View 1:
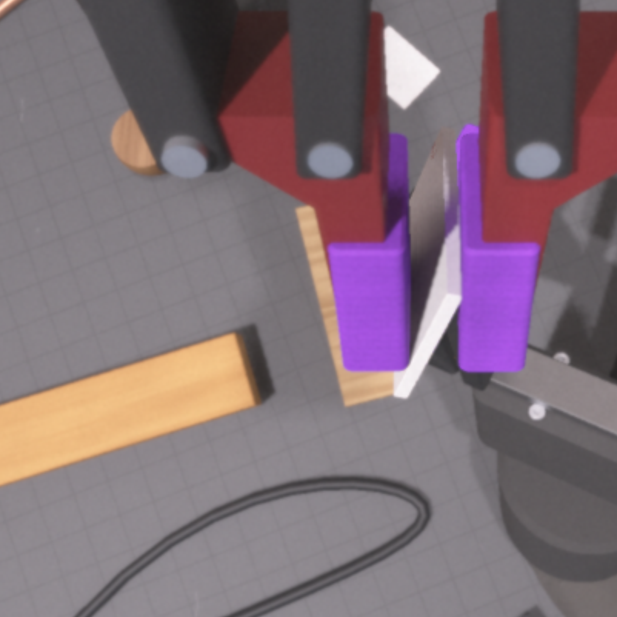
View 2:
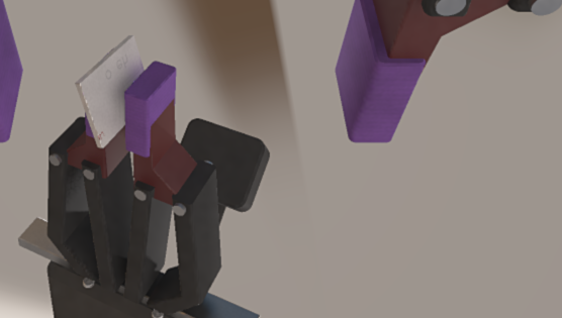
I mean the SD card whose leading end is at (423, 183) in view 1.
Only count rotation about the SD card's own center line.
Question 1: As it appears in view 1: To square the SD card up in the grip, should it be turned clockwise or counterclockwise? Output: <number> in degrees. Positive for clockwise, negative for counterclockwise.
-18
